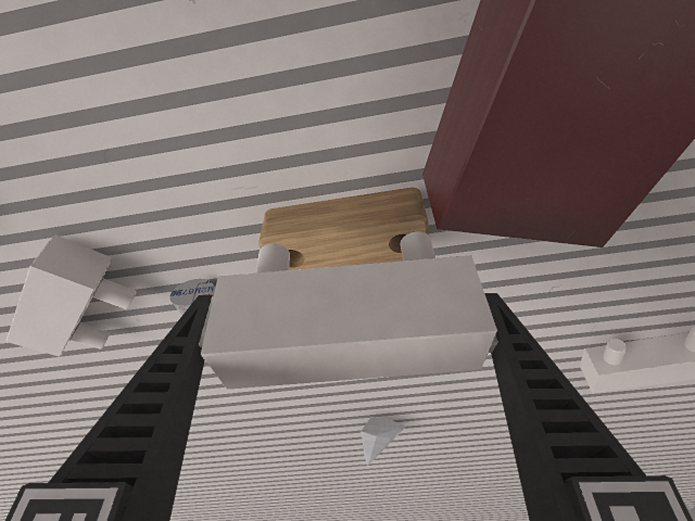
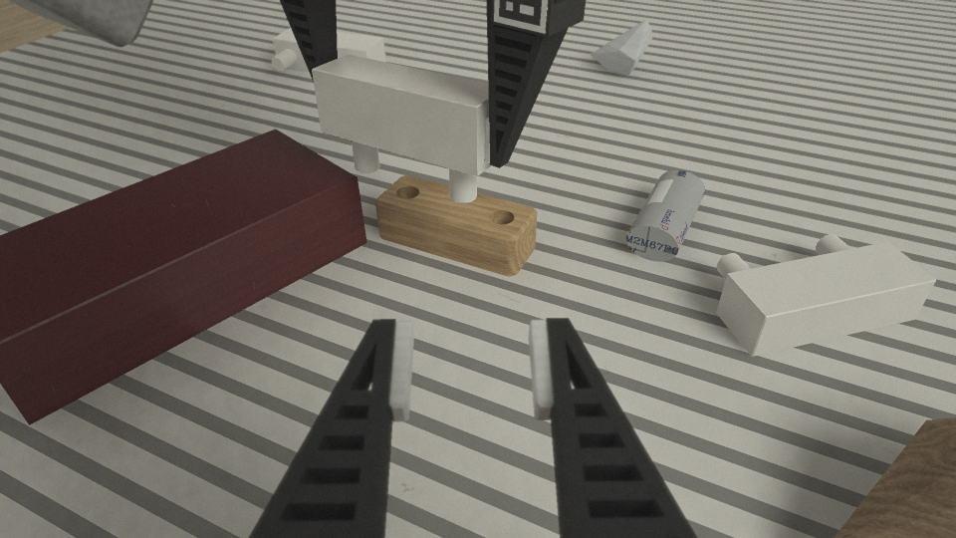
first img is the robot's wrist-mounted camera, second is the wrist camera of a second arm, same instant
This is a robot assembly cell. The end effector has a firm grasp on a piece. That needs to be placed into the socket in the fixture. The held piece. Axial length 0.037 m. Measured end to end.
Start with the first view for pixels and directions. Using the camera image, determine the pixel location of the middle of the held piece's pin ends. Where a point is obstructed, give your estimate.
(344, 247)
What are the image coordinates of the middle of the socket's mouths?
(346, 251)
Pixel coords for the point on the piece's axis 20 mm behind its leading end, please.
(347, 303)
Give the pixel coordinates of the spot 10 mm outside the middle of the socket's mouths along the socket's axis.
(346, 271)
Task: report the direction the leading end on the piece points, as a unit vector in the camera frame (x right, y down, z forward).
[-0.05, -0.75, 0.65]
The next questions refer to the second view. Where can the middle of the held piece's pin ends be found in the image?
(413, 182)
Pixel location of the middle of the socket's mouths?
(453, 204)
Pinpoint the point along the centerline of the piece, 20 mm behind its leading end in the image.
(409, 128)
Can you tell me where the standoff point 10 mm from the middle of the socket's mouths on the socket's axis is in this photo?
(452, 182)
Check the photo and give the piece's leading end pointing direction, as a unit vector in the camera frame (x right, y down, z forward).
[0.01, 0.82, 0.58]
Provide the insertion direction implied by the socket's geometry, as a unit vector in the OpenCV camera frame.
[0.01, 0.78, 0.63]
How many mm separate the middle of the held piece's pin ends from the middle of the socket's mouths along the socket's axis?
20.8 mm
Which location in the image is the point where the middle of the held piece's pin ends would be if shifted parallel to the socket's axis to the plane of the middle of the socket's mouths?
(417, 232)
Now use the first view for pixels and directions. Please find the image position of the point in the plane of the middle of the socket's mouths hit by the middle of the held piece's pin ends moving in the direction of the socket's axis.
(344, 203)
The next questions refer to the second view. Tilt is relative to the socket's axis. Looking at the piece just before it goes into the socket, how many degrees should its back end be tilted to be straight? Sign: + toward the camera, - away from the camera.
+3.5°
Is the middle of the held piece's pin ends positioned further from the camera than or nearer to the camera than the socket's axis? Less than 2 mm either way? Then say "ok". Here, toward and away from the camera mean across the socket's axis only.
Nearer
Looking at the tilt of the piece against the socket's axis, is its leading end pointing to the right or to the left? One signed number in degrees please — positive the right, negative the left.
-0.8
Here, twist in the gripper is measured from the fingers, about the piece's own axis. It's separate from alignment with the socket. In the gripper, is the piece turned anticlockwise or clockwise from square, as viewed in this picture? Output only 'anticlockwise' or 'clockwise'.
anticlockwise
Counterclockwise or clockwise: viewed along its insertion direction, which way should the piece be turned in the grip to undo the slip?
It should be turned clockwise in the grip.
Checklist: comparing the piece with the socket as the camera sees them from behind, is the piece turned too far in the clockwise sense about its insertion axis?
Yes
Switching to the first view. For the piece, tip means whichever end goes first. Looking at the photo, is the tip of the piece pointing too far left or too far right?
It's pointing too far left.
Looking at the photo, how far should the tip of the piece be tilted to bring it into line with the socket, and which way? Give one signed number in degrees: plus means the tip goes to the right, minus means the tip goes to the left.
1.7°
